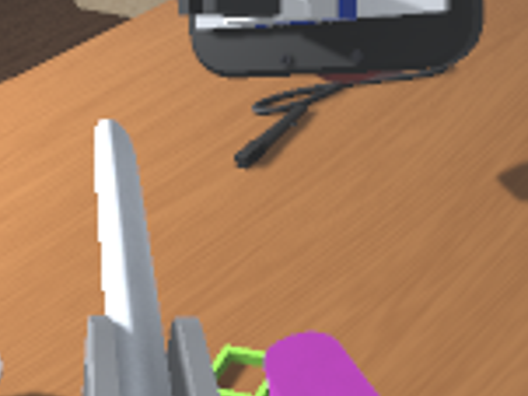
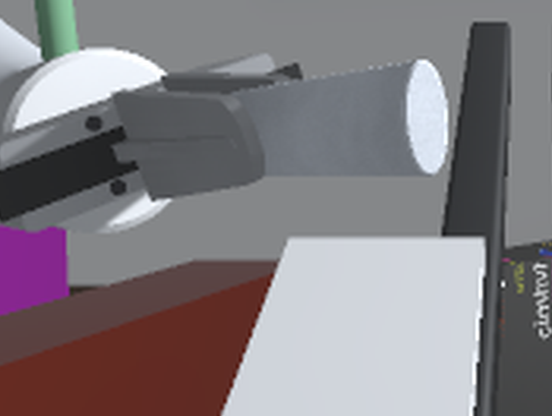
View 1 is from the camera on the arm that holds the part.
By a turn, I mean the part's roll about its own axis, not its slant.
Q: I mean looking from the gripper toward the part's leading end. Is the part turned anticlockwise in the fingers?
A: yes
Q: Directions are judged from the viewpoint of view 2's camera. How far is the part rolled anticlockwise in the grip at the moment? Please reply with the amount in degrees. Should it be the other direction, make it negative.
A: -16.6
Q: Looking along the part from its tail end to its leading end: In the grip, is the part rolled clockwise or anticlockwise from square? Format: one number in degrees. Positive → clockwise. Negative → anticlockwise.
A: -16.6
